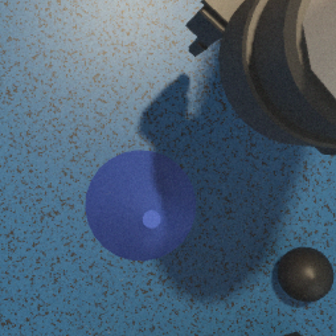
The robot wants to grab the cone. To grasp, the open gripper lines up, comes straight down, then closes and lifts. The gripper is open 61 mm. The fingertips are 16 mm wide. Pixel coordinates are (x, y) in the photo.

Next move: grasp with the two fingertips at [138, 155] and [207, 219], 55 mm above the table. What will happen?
A finger catches its edge, and pushes it aside.
